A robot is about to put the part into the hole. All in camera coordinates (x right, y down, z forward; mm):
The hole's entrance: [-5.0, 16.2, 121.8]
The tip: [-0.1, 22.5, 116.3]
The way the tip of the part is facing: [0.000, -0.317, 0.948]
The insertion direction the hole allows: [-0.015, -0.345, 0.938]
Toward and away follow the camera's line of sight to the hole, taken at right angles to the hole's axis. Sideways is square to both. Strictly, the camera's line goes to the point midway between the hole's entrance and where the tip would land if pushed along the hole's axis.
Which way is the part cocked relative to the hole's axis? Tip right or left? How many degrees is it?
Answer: 0.9° right
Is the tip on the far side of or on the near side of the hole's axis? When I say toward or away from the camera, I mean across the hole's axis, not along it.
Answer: Far side
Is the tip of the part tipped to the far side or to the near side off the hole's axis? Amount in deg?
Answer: 1.7° to the far side
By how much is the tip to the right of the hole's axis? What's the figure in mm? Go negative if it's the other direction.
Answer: 5
